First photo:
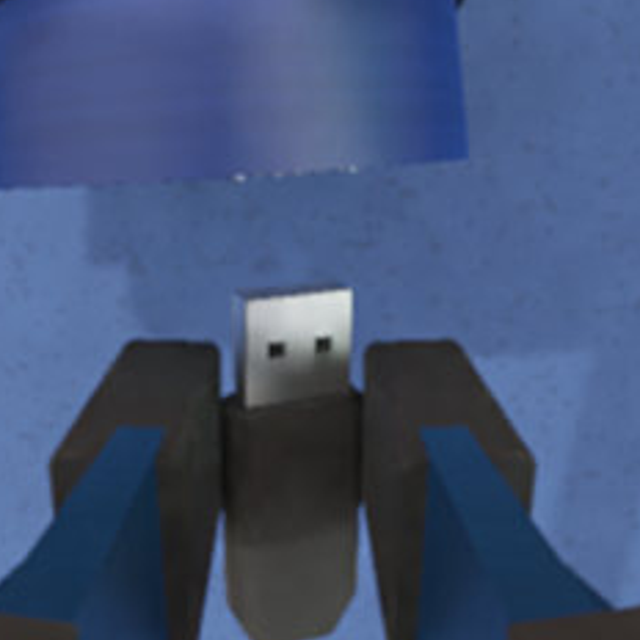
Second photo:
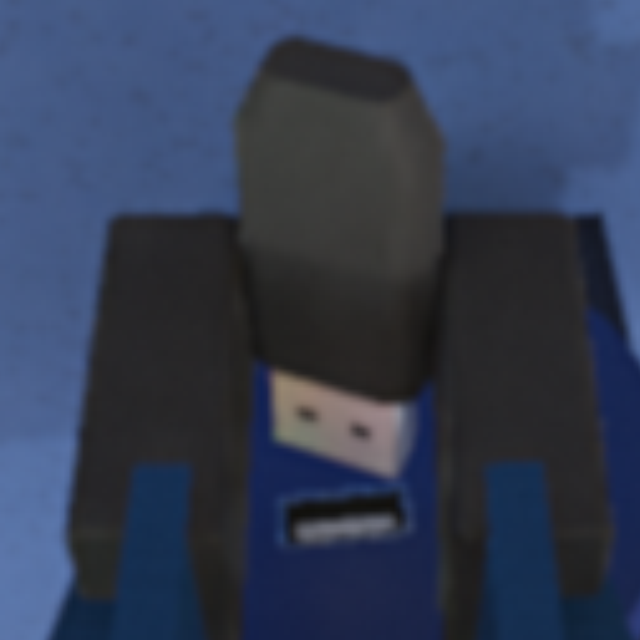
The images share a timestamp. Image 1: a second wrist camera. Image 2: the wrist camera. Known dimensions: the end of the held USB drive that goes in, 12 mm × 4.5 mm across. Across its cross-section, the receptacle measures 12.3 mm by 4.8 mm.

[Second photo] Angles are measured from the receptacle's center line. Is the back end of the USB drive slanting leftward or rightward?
It slants rightward.
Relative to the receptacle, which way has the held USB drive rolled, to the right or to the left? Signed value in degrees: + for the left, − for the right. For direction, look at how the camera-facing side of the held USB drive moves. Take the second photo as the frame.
27
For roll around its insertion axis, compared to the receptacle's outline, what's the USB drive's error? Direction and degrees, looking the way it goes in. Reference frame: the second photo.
Clockwise 27°
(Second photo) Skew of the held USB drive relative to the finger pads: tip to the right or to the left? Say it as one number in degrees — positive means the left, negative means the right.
0
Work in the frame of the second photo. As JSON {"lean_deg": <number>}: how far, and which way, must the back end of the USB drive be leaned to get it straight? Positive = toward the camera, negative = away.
{"lean_deg": 5}
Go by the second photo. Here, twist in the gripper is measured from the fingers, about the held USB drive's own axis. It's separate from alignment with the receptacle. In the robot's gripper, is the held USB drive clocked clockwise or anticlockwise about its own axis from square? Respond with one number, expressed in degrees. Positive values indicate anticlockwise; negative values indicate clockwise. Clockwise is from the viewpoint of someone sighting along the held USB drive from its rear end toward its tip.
-22
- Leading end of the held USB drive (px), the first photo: (292, 289)
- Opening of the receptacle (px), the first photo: (294, 173)
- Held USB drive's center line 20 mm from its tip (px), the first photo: (292, 459)
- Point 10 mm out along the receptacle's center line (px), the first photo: (301, 269)
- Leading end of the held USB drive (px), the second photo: (344, 440)
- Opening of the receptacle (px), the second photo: (343, 516)
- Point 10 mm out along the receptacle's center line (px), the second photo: (334, 468)
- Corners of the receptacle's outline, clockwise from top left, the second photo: (281, 501), (402, 487), (407, 530), (283, 544)
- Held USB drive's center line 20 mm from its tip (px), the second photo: (341, 300)
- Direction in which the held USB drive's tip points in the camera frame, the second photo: [0.00, 0.64, 0.77]
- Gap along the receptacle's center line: 12.3 mm
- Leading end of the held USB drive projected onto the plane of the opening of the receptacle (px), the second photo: (355, 500)
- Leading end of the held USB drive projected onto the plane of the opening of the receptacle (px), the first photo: (284, 173)
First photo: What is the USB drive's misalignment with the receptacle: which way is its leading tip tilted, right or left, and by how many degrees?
Right, 4 degrees
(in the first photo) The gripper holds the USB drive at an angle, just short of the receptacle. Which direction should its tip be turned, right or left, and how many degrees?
Left, 4 degrees
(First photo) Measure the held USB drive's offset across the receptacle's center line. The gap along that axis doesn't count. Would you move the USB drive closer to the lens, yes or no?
Yes
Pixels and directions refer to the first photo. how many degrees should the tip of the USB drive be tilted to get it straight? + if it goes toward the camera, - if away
-6°
